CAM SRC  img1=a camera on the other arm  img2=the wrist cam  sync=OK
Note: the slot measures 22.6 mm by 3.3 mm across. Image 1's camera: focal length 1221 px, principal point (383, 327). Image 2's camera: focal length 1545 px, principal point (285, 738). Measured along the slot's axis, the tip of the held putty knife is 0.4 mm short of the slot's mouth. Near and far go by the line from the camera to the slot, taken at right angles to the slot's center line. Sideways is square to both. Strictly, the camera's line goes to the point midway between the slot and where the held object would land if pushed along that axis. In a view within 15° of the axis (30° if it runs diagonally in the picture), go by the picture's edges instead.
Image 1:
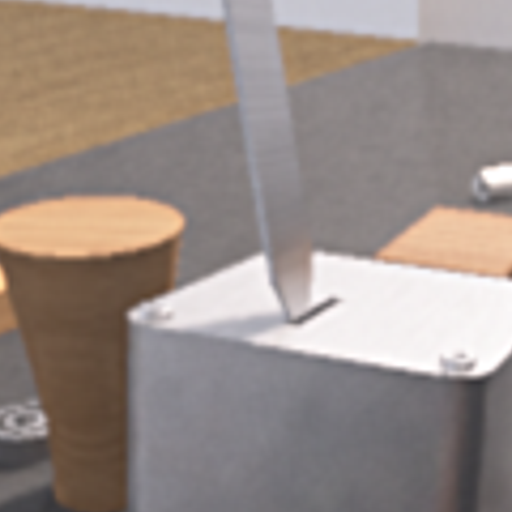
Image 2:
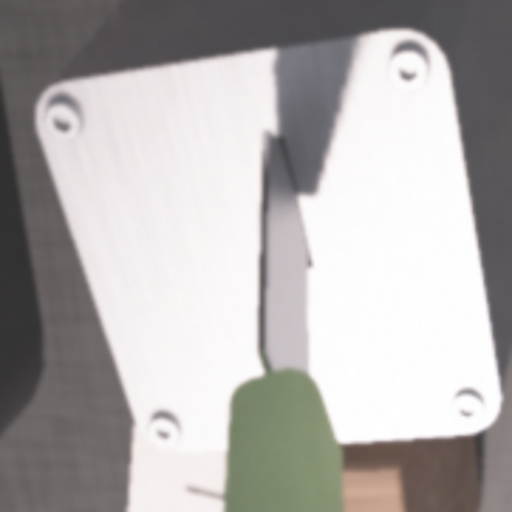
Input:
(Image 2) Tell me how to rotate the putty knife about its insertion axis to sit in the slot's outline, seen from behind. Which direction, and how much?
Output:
Clockwise, 4 degrees
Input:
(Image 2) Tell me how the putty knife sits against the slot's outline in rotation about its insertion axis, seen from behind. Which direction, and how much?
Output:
Counterclockwise, 4 degrees
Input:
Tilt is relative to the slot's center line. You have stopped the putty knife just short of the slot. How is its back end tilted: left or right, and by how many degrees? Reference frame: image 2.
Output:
Right, 12°
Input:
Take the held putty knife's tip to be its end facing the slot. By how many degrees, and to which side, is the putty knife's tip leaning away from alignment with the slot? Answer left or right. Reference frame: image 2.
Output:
12 degrees, left
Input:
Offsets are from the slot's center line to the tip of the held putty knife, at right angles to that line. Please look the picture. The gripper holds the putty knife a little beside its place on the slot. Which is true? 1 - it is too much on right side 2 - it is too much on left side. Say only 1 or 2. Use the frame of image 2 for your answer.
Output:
2
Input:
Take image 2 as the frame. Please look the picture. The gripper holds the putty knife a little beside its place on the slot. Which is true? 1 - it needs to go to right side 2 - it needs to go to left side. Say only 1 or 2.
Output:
1
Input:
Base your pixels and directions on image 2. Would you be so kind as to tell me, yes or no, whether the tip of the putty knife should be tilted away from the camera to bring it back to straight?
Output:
No
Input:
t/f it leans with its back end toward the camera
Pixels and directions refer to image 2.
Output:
true
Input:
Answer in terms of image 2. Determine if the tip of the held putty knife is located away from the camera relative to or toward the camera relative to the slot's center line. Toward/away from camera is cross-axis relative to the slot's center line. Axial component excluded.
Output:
Toward
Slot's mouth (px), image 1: (315, 311)
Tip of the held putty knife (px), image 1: (299, 315)
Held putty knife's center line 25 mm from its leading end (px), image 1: (277, 181)
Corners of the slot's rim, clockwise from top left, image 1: (283, 323), (330, 296), (345, 299), (299, 326)
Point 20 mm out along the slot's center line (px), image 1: (320, 206)
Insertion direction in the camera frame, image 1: [-0.06, 0.96, 0.28]
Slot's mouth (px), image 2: (290, 205)
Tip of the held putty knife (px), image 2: (285, 169)
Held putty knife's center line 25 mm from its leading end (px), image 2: (285, 242)
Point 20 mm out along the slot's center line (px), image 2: (260, 264)
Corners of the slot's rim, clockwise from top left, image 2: (264, 138), (284, 135), (315, 268), (296, 270)
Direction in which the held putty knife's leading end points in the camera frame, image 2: [0.00, -0.69, 0.72]
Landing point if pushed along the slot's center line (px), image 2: (286, 168)
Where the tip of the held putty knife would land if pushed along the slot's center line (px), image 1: (299, 317)
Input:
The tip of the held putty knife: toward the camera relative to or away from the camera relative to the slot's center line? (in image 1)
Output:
Toward
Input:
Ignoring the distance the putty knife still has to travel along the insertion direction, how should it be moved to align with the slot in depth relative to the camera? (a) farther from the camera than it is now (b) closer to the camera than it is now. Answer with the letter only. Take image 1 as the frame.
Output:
a
